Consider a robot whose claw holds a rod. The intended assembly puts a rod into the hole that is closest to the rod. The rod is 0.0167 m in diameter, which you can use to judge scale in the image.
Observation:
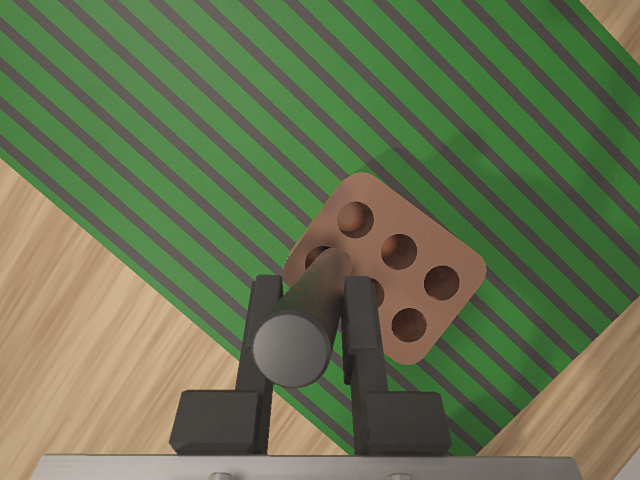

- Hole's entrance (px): (323, 264)
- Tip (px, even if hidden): (334, 265)
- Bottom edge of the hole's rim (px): (323, 281)
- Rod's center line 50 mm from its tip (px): (320, 292)
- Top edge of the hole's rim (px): (323, 246)
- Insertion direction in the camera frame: [-0.01, -0.11, 0.99]
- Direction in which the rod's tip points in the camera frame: [0.13, -0.11, 0.99]
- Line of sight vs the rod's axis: 12 deg
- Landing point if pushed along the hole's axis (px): (333, 264)
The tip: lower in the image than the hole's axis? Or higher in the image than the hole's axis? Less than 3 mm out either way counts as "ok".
ok
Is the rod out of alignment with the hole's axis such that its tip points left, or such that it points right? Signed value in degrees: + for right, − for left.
8
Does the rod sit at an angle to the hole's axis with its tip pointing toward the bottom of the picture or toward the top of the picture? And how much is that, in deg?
0 deg
